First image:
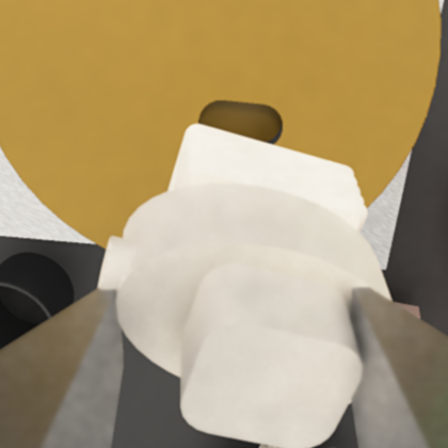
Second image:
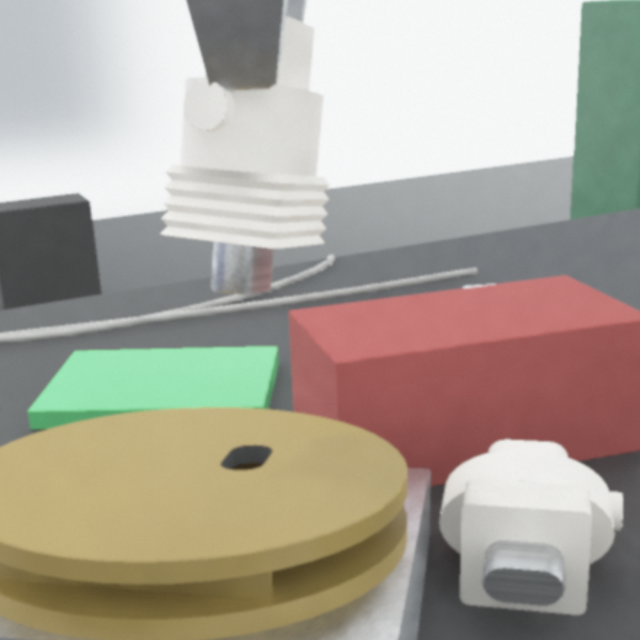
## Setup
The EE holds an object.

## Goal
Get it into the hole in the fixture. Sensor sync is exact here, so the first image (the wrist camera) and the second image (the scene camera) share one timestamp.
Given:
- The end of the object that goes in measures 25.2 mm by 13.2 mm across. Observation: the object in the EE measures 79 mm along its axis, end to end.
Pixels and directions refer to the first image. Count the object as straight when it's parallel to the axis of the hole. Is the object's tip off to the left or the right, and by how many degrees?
The left, 2°
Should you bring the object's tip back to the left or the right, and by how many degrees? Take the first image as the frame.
The right, 2°
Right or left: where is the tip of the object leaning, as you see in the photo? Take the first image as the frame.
left
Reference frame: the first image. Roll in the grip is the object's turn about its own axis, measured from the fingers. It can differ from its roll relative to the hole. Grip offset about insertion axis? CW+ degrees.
+18°
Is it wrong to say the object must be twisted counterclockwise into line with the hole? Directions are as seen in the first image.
No
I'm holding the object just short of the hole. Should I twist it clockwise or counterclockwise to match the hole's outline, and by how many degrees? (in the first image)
Counterclockwise, 12 degrees.
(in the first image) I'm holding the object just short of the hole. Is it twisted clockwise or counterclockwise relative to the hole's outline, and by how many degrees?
Clockwise, 12 degrees.
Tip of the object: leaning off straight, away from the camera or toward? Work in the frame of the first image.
Toward
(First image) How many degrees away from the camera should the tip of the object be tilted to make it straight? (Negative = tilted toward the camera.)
6°
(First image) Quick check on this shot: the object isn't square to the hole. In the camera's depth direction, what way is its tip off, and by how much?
Toward the camera, 6°
